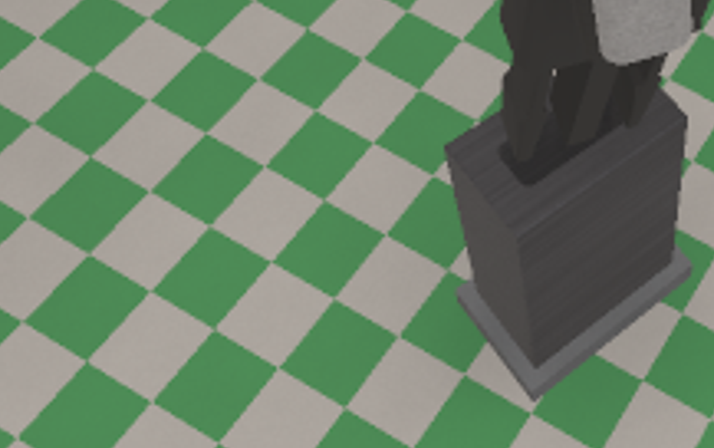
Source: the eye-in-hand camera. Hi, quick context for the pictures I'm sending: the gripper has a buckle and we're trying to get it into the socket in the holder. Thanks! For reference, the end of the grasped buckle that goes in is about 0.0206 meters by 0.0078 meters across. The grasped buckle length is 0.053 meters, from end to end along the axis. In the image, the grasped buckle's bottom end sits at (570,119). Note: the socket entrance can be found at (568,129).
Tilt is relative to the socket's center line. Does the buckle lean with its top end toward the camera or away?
toward

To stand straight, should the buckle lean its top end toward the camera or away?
away

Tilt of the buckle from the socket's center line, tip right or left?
Left

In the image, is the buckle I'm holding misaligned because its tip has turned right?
No

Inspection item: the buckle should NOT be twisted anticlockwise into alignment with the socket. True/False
False

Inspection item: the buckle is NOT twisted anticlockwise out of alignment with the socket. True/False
True

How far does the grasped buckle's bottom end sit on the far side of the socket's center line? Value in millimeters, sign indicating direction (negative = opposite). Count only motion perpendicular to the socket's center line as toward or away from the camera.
-4.2

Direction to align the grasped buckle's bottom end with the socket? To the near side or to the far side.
Far side

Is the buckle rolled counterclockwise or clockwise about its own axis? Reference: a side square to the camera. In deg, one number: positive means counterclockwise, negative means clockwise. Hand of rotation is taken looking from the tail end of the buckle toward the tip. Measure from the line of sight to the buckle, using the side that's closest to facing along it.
35

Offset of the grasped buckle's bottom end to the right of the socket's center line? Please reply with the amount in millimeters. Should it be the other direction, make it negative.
0.4

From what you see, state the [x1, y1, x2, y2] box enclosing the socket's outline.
[493, 74, 641, 190]

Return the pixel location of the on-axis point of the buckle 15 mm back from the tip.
(585,72)

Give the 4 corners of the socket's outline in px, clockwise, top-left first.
(493,149), (608,74), (641,111), (526,190)

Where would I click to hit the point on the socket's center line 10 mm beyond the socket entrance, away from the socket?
(567,97)

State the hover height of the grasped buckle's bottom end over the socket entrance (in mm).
10.8 mm

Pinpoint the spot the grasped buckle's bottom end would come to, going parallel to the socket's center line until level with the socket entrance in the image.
(572,154)

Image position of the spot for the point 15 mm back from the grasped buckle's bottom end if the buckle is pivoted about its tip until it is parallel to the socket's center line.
(568,66)

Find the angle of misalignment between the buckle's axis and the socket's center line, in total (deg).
10°
